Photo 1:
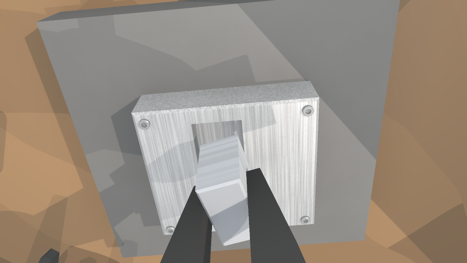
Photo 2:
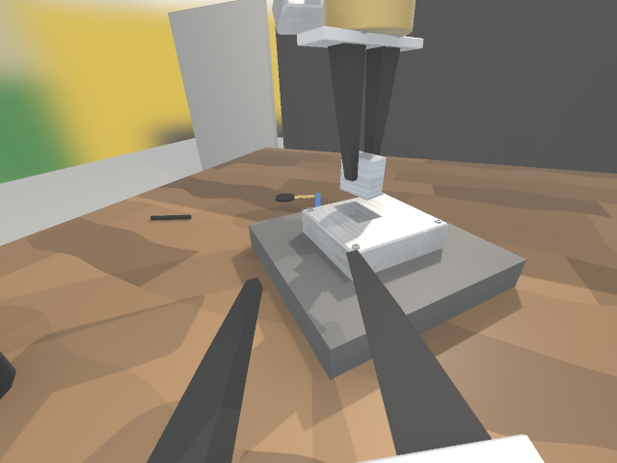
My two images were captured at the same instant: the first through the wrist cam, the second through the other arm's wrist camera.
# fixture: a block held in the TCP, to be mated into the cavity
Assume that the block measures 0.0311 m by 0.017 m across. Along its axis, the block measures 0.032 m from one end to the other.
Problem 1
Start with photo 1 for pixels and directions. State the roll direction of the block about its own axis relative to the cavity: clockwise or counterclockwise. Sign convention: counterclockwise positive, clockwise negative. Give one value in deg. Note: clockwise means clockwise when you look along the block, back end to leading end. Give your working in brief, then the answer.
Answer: Across its leading end, its midline runs from x=214, y=170 to x=245, y=161
Matched to the cavity, that would run from x=213, y=167 to x=246, y=164
So it's rolled about 13° counterclockwise
Final answer: +13
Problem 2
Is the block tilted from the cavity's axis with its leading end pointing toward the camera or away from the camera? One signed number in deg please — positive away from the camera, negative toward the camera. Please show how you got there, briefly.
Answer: If it were straight, the block would be seen about 35° from end-on
It's seen about 37° from end-on
Its back end leans 37 - 35 = 2° away from the camera, so its leading end points toward the camera
Final answer: -2
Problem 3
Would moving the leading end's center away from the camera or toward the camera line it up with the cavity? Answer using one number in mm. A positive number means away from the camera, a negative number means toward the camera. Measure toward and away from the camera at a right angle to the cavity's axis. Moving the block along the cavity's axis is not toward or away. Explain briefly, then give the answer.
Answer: Photo 1: leading end at x=230, y=165, cavity at x=220, y=155
Photo 2: leading end at x=360, y=192, cavity at x=356, y=211
Let g be the gap along the axis, d the offset away from photo 1's camera, and s the offset to the right in photo 1
s ≈ 4.6 mm
In photo 1 it looks 4.4 mm out along the axis: 0.55 g + 0.83 d - 0.02 s = 4.4
In photo 2 it looks 15.8 mm out along the axis: 0.91 g - 0.36 d + 0.21 s = 15.8
Solving: g = 14.6 mm, d = -4.3 mm
Final answer: +4.3
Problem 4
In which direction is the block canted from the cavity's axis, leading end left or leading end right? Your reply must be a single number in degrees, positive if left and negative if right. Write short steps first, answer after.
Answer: Leading end at x=230, y=165
30 mm back along its center line: x=231, y=212
If it were straight, that would be at x=230, y=211
The difference has a component of 1.1 px right
At about 2.61 px/mm, that's 1.1 / 2.61 = 0.4 mm
Its back end leans asin(0.4 / 30) = 1° that way, so its leading end points left
Final answer: +1
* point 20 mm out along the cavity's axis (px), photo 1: x=219, y=180
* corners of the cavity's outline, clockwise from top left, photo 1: x=191, y=124, x=241, y=119, x=247, y=183, x=201, y=187
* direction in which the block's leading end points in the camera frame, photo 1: [-0.03, -0.52, 0.85]
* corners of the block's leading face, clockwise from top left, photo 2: x=341, y=190, x=353, y=185, x=379, y=195, x=367, y=200
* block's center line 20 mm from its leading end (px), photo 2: x=362, y=169
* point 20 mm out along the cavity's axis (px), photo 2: x=357, y=189
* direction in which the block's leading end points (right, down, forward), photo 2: [0.01, 0.86, 0.50]
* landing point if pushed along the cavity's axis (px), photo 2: x=358, y=208
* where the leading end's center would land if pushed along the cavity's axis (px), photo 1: x=230, y=148
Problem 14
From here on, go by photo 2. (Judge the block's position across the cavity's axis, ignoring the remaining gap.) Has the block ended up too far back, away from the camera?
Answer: Yes
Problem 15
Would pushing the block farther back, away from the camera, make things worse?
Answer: Yes
